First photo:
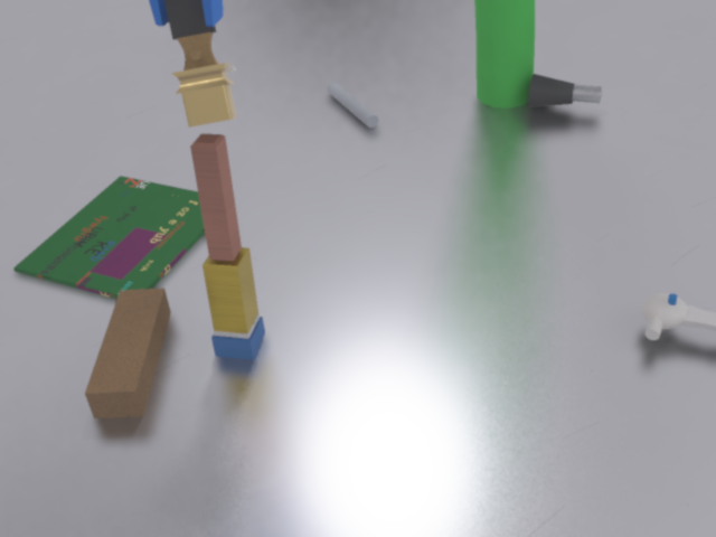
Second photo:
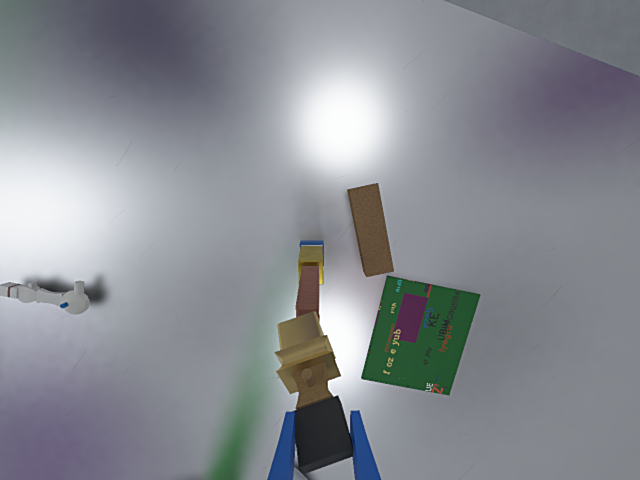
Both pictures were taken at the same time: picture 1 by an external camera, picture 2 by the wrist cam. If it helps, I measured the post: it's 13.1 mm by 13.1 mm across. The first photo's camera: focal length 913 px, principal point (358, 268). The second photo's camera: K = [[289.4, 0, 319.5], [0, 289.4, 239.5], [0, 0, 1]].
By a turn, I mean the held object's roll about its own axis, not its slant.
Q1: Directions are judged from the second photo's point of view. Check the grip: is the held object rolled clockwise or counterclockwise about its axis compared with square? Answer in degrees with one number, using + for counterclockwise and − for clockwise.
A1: 13

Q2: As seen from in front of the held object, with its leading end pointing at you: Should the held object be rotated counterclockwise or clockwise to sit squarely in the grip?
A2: counterclockwise

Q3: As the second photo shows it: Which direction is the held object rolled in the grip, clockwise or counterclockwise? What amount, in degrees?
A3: counterclockwise, 13°

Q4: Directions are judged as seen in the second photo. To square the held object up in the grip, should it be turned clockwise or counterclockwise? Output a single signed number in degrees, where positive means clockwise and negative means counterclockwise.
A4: 13
